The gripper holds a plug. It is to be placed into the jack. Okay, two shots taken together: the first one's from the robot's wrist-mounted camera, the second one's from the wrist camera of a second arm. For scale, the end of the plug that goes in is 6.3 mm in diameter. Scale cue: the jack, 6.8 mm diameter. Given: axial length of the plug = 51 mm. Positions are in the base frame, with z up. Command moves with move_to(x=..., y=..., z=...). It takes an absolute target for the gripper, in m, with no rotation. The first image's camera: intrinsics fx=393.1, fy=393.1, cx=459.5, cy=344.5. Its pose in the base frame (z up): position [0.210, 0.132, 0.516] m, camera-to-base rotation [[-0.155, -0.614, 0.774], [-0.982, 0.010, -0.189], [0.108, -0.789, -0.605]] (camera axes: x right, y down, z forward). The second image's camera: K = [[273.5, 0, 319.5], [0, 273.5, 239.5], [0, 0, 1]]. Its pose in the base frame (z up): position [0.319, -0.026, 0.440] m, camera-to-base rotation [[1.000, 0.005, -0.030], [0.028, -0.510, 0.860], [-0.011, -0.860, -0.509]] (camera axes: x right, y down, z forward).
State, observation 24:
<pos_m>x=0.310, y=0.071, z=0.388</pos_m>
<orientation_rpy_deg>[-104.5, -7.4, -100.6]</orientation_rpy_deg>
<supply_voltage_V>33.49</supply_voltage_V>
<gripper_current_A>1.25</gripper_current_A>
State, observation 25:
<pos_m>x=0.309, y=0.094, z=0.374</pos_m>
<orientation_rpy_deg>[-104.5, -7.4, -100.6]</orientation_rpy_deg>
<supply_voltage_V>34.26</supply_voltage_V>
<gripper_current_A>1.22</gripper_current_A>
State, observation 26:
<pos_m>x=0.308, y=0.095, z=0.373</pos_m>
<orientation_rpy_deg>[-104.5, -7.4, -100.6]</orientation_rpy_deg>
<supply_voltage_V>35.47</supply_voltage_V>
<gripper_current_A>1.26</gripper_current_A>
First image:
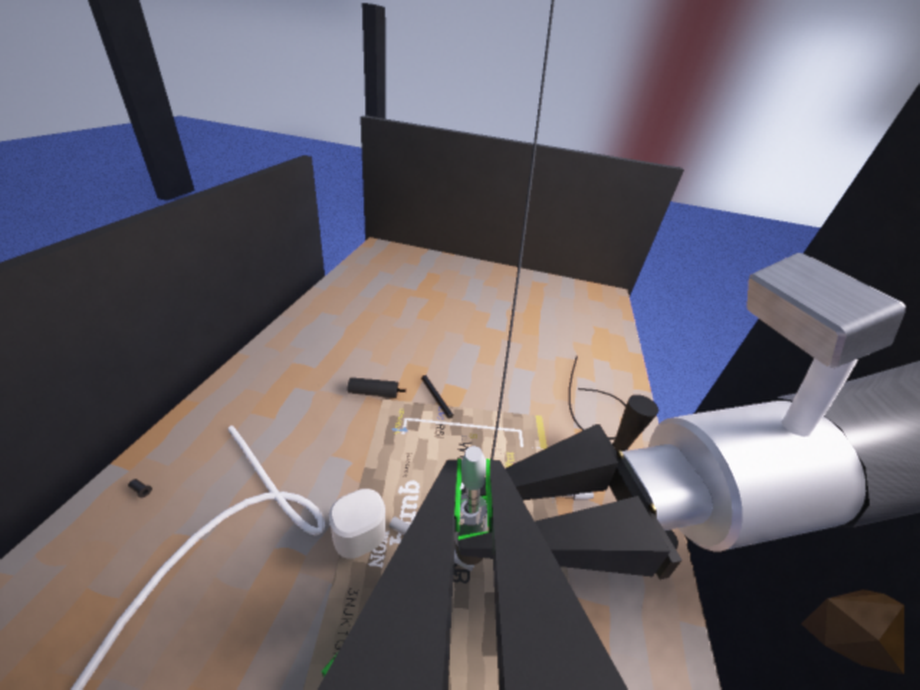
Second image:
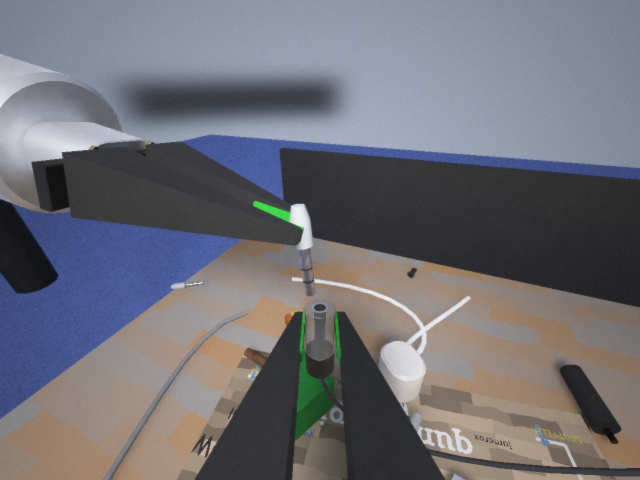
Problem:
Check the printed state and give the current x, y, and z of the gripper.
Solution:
x=0.308, y=0.095, z=0.373
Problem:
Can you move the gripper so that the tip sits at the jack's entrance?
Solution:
move_to(x=0.313, y=0.094, z=0.364)
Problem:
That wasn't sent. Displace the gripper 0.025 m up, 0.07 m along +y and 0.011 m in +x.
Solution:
move_to(x=0.319, y=0.165, z=0.398)
